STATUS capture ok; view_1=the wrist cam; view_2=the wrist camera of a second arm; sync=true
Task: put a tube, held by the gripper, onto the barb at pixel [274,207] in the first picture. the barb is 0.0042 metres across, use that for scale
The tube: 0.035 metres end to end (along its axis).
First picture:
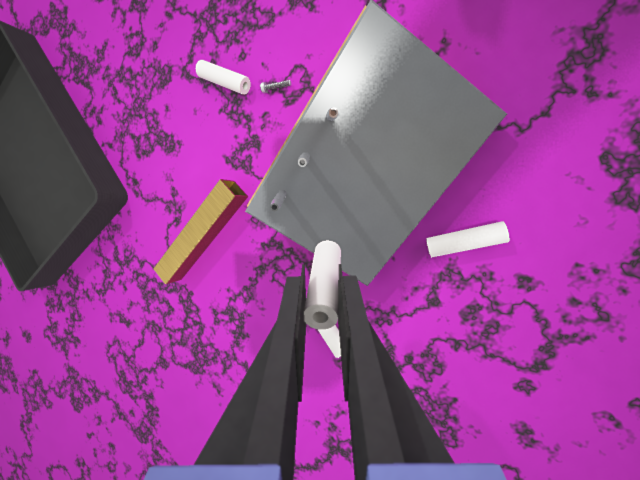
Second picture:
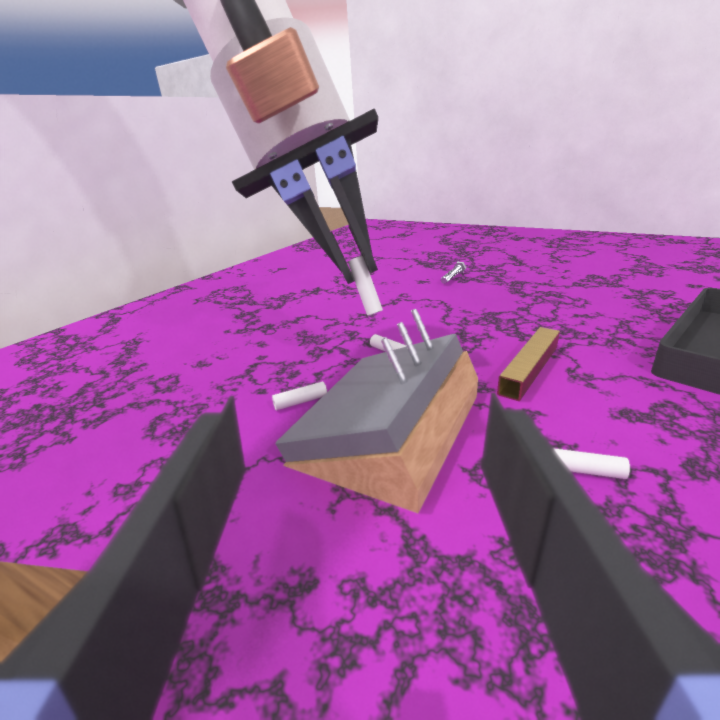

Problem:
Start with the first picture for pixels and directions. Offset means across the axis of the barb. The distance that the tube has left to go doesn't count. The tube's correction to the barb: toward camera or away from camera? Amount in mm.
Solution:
Toward camera, 11.8 mm.
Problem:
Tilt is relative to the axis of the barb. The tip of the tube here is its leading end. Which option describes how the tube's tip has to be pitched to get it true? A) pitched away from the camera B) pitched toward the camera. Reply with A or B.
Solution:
A
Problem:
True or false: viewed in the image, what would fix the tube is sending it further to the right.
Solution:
False
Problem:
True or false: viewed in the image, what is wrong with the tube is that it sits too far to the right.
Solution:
True
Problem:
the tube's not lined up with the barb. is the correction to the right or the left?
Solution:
to the left
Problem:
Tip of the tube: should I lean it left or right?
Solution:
Left.
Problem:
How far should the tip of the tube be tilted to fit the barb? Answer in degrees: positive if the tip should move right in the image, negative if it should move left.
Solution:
-3°
